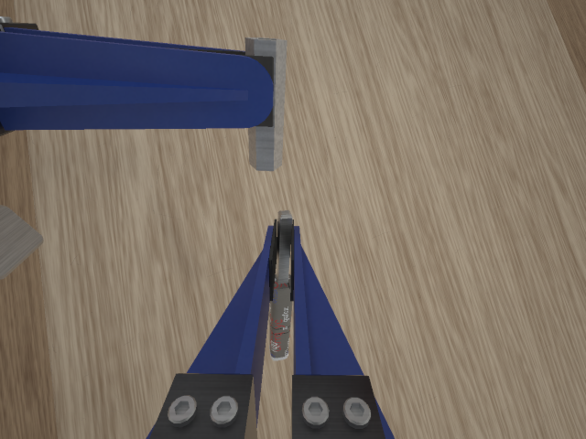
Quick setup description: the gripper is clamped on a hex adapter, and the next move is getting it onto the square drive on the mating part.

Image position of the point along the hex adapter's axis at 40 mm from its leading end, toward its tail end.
(266, 53)
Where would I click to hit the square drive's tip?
(285, 212)
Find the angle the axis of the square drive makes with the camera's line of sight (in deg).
57 degrees
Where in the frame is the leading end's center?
(265, 165)
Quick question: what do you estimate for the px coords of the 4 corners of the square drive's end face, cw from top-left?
(279, 210), (289, 209), (291, 215), (281, 215)
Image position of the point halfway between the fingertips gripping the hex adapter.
(273, 90)
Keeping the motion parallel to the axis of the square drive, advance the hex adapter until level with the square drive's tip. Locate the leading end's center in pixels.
(265, 219)
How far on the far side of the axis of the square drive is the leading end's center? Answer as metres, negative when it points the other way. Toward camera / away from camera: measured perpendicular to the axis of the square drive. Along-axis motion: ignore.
-0.006
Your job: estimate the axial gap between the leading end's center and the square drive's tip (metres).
0.027 m
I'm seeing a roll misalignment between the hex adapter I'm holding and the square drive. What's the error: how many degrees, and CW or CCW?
11° CW
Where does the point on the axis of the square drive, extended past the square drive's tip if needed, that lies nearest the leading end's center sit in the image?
(287, 160)
